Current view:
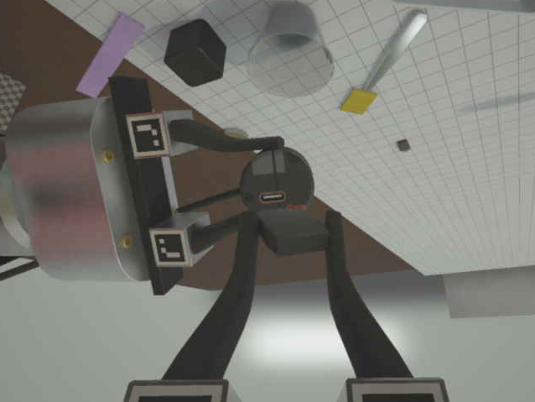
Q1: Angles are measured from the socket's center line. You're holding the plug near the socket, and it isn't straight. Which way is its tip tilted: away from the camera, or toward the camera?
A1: away
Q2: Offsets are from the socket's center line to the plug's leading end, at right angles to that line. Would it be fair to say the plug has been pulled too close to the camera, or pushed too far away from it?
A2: pushed
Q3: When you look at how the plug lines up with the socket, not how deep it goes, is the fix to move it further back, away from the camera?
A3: No
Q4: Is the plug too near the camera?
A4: No
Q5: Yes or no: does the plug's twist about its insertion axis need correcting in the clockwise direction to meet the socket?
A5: No
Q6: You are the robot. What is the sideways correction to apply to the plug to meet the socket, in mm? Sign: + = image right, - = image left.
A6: -1.5 mm
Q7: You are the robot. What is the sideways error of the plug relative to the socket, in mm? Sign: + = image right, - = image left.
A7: +1.5 mm
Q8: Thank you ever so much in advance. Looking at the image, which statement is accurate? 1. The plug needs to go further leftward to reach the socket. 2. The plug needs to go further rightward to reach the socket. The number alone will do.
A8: 1
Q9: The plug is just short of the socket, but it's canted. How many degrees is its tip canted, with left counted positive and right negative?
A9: +17°
